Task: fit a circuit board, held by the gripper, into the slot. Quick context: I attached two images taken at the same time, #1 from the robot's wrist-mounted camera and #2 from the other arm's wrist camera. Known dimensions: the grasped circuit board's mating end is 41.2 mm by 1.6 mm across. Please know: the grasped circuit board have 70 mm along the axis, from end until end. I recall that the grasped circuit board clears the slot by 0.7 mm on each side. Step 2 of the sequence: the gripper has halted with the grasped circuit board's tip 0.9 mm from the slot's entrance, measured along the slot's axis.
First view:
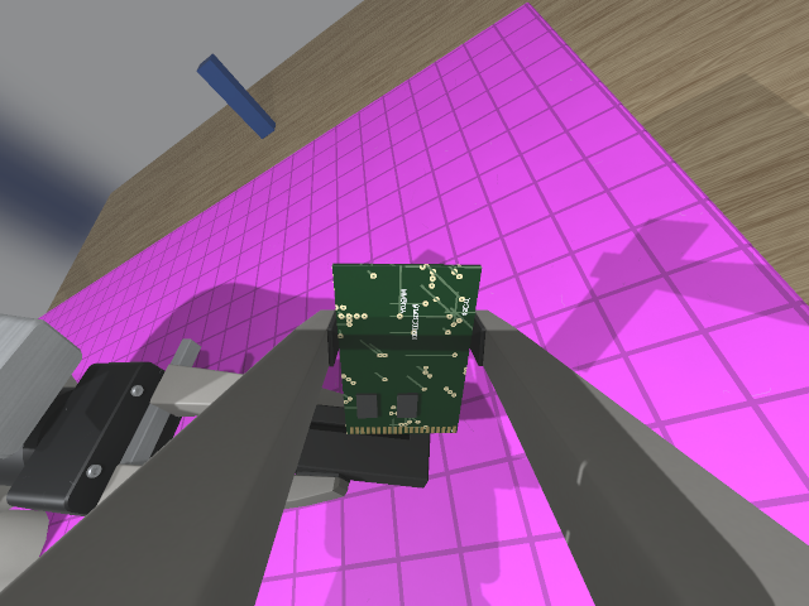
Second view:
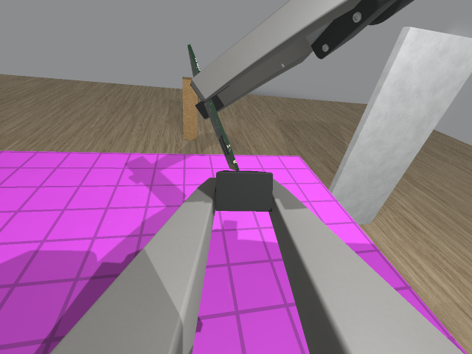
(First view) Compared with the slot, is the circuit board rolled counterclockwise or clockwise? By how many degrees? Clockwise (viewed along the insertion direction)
counterclockwise, 5.8°
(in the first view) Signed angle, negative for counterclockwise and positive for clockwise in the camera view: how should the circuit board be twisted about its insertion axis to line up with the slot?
5.8°
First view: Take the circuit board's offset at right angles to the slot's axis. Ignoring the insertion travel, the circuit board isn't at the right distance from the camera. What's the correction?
Move it farther from the camera.
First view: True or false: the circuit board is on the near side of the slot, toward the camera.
True
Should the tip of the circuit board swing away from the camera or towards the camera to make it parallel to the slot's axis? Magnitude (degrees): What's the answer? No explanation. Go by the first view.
away, 22.8°
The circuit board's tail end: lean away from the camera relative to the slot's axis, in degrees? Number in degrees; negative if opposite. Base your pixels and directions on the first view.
22.8
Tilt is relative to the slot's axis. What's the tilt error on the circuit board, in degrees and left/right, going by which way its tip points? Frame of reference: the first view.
1.5° right
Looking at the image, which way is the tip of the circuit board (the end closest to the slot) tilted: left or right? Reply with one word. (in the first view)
right
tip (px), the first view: (402, 432)
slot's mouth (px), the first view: (353, 429)
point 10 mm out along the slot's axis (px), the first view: (352, 420)
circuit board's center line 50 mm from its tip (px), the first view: (405, 323)
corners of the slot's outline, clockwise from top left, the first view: (298, 419), (410, 431), (409, 439), (296, 427)
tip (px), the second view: (233, 169)
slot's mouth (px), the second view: (235, 171)
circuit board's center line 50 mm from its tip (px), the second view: (204, 94)
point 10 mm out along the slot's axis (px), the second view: (235, 153)
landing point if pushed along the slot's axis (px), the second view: (233, 170)
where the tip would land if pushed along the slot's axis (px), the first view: (401, 432)
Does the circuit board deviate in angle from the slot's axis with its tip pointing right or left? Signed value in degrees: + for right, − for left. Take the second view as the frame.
22.4
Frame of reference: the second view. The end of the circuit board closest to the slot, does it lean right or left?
It leans right.
